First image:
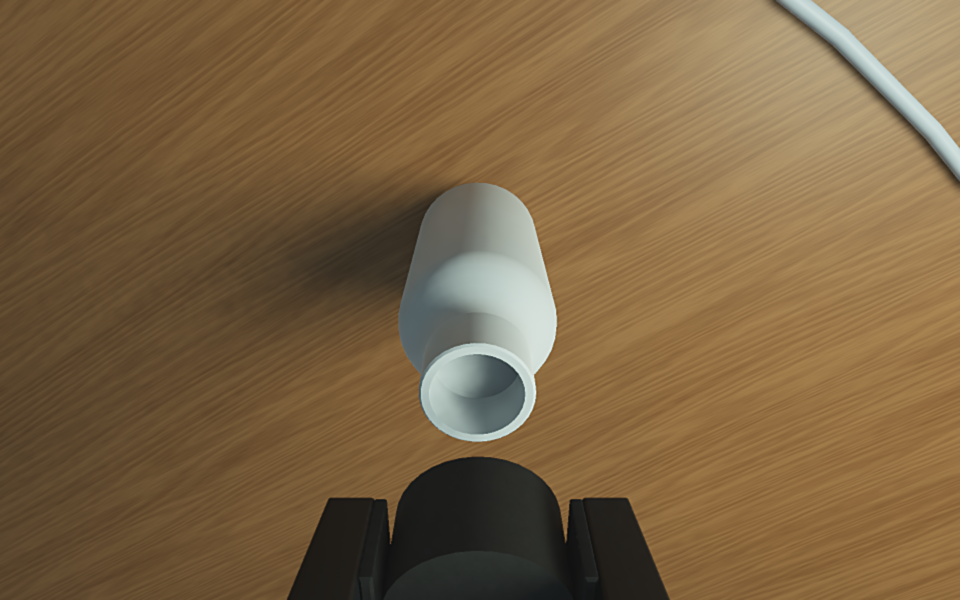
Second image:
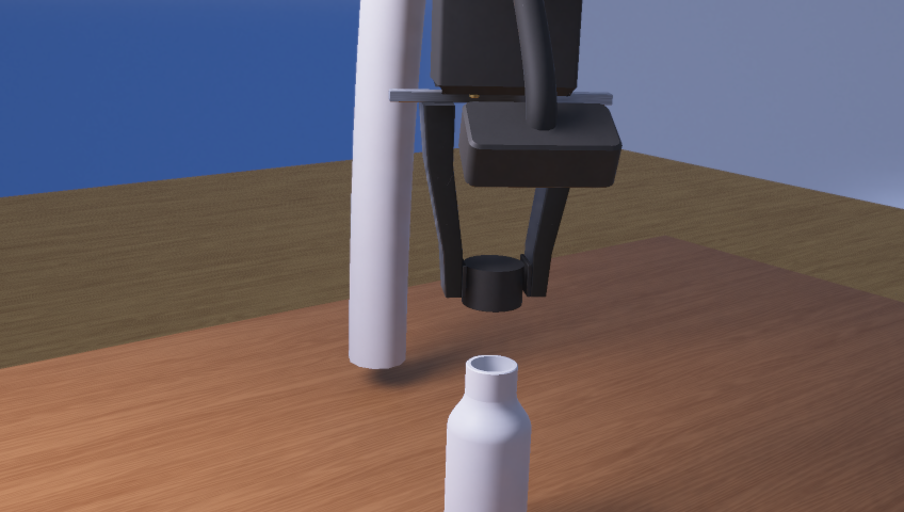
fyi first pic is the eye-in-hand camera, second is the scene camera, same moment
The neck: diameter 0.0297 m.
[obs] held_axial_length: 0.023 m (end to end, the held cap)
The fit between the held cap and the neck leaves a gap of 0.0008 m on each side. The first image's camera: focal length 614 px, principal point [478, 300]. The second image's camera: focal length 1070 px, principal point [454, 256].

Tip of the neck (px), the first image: [477, 395]

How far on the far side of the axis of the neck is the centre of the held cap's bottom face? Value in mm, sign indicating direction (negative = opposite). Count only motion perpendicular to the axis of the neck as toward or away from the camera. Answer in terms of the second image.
7.7

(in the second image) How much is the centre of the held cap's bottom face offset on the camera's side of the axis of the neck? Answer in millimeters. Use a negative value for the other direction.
-7.7
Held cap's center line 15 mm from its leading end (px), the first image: [478, 581]

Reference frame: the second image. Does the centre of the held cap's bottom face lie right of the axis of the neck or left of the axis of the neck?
Left
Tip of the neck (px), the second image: [492, 363]

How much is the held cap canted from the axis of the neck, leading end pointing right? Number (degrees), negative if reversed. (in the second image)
0

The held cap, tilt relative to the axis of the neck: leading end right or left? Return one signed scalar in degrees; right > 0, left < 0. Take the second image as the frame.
0
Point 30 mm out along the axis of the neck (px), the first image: [477, 477]
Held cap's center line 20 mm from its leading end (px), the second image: [493, 268]
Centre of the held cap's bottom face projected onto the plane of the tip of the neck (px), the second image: [489, 358]
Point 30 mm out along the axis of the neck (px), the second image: [494, 314]
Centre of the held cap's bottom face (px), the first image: [478, 520]
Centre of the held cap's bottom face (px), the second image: [491, 302]
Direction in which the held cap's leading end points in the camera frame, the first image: [0.00, -0.43, 0.90]
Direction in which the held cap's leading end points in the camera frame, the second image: [-0.03, 0.96, 0.27]
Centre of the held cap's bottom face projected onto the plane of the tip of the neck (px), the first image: [478, 421]

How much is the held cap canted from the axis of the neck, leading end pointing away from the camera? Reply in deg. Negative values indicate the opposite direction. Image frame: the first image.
0
